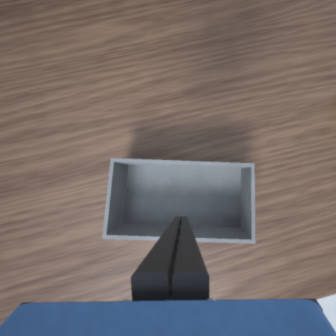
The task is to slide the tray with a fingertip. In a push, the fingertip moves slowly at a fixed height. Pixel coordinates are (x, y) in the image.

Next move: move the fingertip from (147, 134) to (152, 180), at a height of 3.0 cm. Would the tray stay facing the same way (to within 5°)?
No
